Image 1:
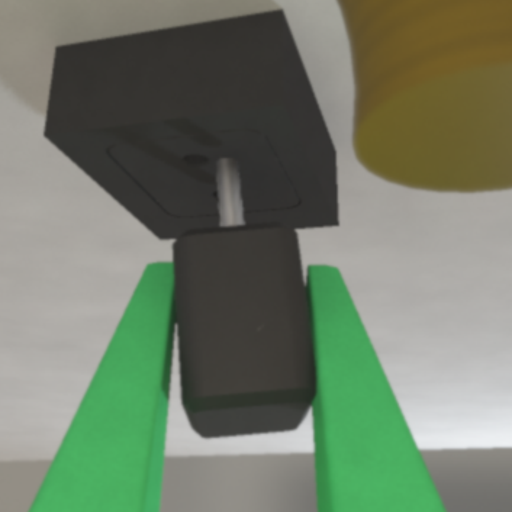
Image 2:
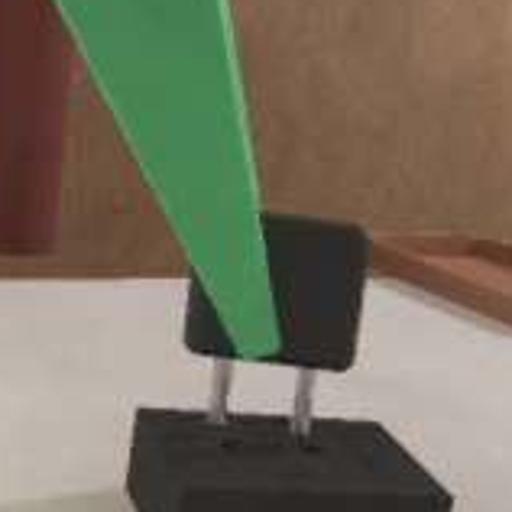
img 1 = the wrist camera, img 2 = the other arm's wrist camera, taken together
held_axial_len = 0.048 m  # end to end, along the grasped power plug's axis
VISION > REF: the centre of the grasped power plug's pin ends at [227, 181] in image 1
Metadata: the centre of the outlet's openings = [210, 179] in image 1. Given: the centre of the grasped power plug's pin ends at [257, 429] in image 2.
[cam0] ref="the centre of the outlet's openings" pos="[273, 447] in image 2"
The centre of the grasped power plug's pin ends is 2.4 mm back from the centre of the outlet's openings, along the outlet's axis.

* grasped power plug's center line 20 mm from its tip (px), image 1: [235, 272]
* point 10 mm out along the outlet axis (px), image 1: [208, 222]
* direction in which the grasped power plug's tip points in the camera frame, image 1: [-0.08, -0.90, 0.43]
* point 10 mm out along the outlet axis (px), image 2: [280, 406]
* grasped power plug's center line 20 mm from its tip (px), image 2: [268, 343]
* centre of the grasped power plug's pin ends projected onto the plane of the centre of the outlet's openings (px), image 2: [256, 439]
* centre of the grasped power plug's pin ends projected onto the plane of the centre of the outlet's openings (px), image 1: [227, 171]
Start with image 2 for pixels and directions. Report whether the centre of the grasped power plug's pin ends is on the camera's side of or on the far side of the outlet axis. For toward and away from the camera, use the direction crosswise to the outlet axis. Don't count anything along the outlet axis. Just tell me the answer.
far side
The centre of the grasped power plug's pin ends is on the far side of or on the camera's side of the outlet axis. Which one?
far side
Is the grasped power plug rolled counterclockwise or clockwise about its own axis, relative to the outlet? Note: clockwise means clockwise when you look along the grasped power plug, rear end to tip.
clockwise
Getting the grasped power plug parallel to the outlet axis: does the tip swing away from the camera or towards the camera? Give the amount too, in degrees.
6 degrees away
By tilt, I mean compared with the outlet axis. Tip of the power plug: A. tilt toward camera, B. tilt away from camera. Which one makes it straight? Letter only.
B
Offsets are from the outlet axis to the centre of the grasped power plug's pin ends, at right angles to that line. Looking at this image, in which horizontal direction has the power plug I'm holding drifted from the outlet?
To the left.
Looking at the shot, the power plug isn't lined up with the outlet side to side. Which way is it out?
Left
